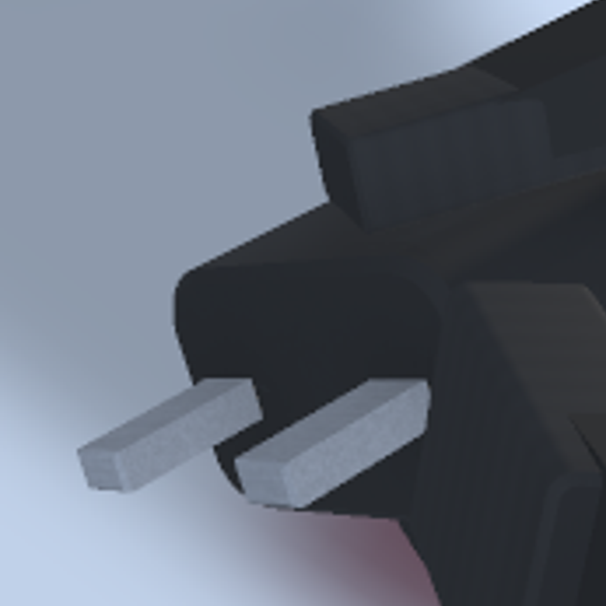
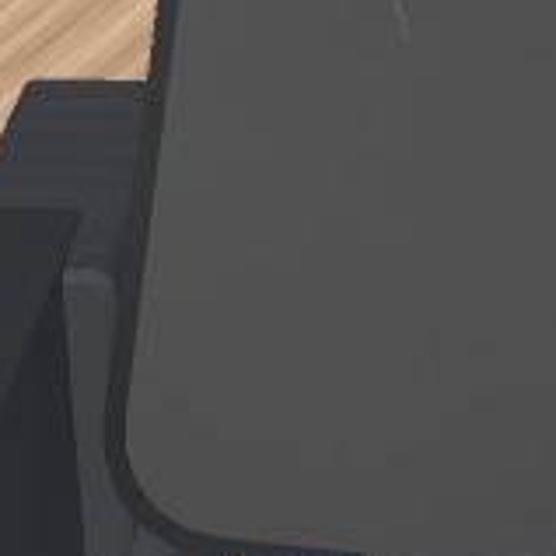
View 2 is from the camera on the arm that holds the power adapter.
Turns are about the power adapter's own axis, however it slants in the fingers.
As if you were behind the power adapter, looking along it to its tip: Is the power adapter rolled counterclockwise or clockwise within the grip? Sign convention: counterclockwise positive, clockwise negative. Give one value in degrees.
-5
